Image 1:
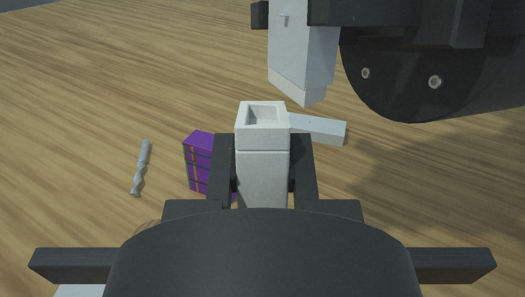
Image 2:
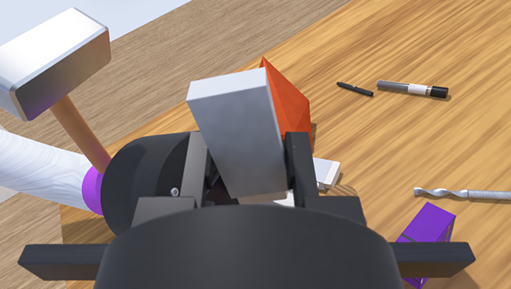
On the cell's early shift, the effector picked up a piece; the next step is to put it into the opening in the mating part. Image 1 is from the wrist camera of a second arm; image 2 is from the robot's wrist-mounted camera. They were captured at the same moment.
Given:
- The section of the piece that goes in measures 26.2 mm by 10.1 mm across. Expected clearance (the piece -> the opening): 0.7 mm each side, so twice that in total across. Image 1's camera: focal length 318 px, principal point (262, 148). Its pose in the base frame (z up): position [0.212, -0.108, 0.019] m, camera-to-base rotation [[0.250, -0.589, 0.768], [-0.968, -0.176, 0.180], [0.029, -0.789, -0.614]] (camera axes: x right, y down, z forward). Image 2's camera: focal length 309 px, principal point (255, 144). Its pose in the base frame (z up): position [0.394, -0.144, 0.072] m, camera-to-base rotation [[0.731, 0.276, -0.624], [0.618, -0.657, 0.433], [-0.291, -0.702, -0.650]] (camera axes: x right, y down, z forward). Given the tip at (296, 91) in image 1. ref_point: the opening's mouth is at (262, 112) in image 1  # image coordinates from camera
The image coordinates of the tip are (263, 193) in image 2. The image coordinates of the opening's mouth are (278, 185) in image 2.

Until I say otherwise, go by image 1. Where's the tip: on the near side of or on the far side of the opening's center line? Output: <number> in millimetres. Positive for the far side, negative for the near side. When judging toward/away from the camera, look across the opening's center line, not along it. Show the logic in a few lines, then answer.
Image 1: tip at (296, 91), opening at (262, 112)
Image 2: tip at (263, 193), opening at (278, 185)
Let g be the gap along the axis, d the offset away from image 1's camera, and s the offset to the right in image 1
s ≈ 12.4 mm
In image 1 it looks 7.6 mm out along the axis: 0.96 g + 0.29 d - 0.02 s = 7.6
In image 2 it looks -6.9 mm across the axis (right is positive): 0.91 d - 0.42 s = -6.9
Solving: g = 8.7 mm, d = -1.9 mm
So: -1.9
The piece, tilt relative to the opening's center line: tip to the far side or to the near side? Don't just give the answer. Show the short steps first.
If it were straight, the piece would be seen about 77° from end-on
It's seen about 67° from end-on
Its rear end leans 77 - 67 = 10° to the near side, so its tip points to the far side
So: far side
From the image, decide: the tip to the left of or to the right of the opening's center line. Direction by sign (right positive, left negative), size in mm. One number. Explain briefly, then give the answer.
Tip at (296, 91), opening at (262, 112)
Gap along the axis ≈ 8.7 mm
Pushed straight in, it lands at (295, 114)
Its miss has a component of 33.0 px right
Scale that way ≈ 2.66 px/mm
Offset = 33.0 / 2.66 = 12.4 mm
So: 12.4
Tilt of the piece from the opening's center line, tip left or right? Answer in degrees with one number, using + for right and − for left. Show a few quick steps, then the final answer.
Tip at (296, 91)
20 mm back along its center line: (300, 34)
If it were straight, that would be at (298, 32)
The difference has a component of 1.3 px right
At about 3.03 px/mm, that's 1.3 / 3.03 = 0.4 mm
Its rear end leans asin(0.4 / 20) = 1° that way, so its tip points left
So: -1
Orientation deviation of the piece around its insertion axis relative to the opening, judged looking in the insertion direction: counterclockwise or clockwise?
counterclockwise
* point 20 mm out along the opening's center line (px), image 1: (262, 58)
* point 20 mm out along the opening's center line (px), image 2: (279, 160)
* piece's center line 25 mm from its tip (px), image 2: (250, 156)
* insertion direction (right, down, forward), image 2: [0.05, 0.67, 0.74]
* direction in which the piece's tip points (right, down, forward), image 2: [0.22, 0.70, 0.68]
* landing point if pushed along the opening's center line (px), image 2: (264, 203)
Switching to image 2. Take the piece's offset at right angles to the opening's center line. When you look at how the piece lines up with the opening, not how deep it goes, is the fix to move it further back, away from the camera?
Yes
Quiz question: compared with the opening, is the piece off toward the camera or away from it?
Toward it
